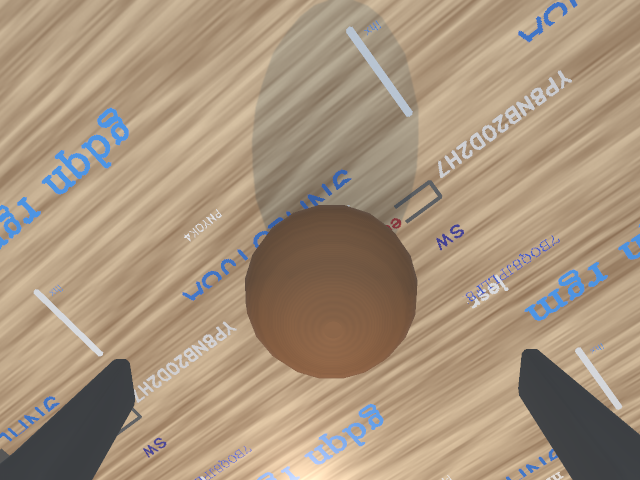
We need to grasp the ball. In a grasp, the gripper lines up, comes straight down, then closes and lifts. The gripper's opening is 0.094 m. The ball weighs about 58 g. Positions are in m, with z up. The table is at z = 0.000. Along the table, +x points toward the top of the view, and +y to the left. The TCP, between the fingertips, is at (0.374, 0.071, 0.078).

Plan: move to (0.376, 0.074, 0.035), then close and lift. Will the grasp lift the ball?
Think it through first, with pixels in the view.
Open fingertips: (166, 302) and (459, 295)
Their height above the table: 0.035 m
Way in: clear.
The fingers overlap it by 0.021 m from their tips.
Width at the pads: 0.054 m
Once gripped, the pads press on it about 10° from head-on.
Weight: about 58 g
Center of mass: (330, 290), 0.001 m horizontally from the middle of where it's gripped
The pads can hold that.
Answer: Yes

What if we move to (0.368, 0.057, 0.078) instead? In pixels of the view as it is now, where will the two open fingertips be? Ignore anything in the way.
(192, 401) and (574, 392)
